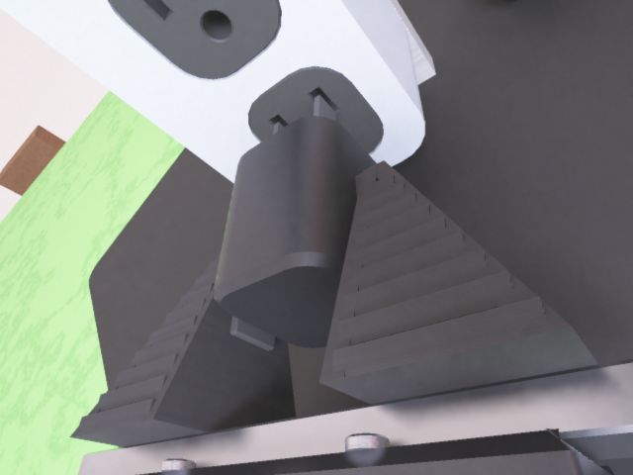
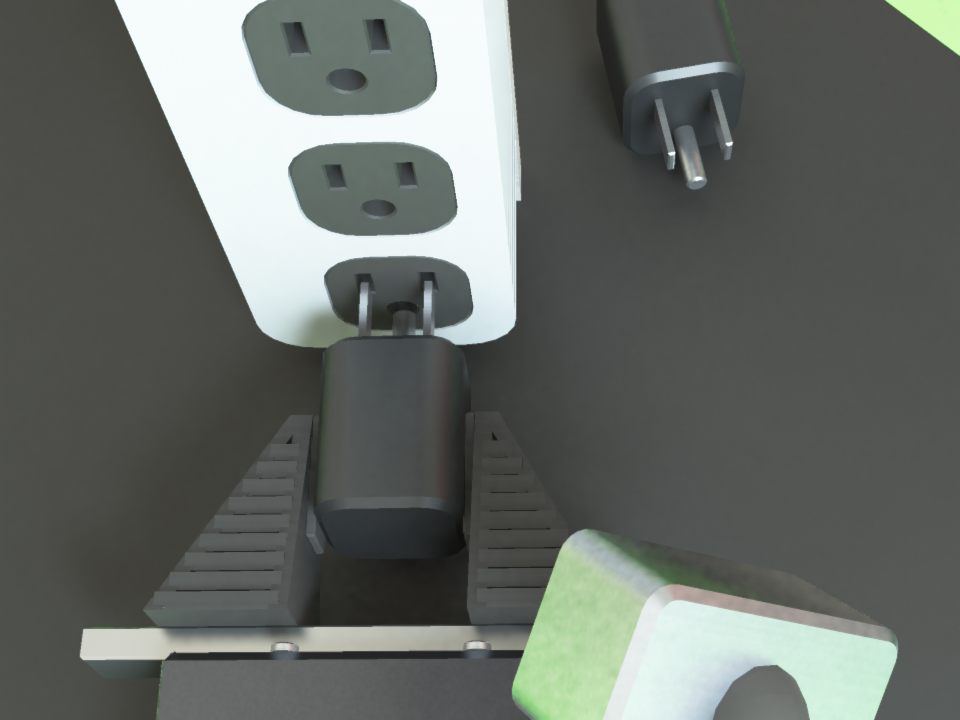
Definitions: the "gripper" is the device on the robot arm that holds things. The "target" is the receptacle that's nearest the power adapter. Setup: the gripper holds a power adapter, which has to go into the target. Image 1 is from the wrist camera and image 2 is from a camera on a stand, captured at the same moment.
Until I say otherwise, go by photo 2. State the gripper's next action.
It's lined up and straight, so slide it straight in.
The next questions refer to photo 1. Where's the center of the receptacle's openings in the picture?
[316, 129]
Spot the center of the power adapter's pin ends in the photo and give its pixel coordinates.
[317, 131]
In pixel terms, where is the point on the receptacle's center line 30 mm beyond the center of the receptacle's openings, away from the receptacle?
[312, 222]
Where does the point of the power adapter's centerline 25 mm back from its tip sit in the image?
[314, 207]
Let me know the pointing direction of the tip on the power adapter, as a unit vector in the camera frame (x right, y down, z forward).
[0.03, -0.81, 0.59]
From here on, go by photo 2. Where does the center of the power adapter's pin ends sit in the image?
[401, 300]
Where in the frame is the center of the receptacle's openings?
[399, 295]
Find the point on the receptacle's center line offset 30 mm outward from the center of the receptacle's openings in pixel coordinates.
[394, 430]
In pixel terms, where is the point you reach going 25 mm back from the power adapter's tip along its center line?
[397, 412]
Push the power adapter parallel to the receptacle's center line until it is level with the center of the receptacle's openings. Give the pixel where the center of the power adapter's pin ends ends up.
[401, 295]
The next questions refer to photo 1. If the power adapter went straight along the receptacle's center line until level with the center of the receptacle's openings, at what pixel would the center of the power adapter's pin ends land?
[317, 128]
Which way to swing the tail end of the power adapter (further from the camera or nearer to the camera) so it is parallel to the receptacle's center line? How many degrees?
0.1° further
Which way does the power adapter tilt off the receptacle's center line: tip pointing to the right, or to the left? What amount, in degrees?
0.0°
